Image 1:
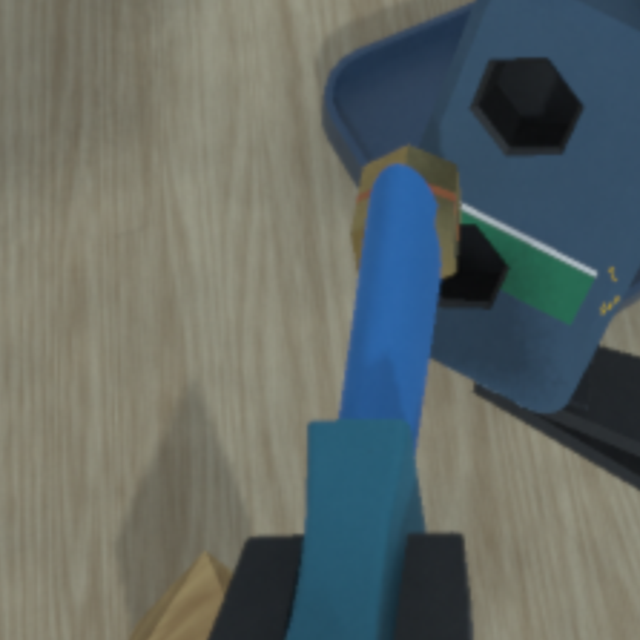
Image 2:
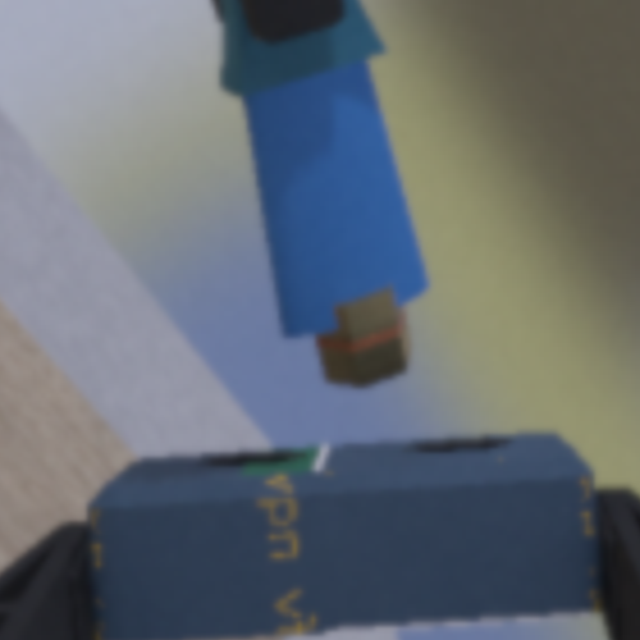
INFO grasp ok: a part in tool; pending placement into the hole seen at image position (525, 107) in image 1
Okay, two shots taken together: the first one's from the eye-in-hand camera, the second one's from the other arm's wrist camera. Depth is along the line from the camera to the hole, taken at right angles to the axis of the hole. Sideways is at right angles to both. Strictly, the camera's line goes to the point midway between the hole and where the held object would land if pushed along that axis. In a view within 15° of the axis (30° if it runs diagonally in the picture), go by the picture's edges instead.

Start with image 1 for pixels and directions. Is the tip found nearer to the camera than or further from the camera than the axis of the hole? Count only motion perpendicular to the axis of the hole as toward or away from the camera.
further

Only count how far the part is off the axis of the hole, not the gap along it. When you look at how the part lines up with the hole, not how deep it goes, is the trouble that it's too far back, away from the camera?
Yes

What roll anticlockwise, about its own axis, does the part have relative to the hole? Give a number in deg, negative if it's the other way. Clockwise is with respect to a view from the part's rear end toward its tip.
20.8

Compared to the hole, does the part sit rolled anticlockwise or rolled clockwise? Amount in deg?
20.8 degrees anticlockwise

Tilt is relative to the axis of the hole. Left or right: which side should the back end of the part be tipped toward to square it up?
Left

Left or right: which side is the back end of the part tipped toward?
Right

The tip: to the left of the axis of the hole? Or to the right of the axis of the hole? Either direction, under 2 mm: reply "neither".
left

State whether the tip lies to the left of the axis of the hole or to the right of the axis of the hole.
left

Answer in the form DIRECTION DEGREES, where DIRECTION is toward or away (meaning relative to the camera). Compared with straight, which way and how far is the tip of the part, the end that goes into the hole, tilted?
toward 3.1

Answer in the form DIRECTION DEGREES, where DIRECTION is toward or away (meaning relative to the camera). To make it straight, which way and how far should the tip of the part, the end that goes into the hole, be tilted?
away 3.1
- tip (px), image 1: (413, 183)
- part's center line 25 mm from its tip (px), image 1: (388, 363)
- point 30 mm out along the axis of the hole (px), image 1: (427, 236)
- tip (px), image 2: (370, 367)
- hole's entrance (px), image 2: (459, 444)
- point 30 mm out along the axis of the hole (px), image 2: (441, 187)
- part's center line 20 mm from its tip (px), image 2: (335, 215)
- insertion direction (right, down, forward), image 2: [0.07, 0.99, -0.15]
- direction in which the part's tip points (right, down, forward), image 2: [0.20, 0.96, 0.19]
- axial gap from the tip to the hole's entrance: 9 mm
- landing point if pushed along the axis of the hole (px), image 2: (374, 443)
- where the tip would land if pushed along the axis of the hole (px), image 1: (442, 149)
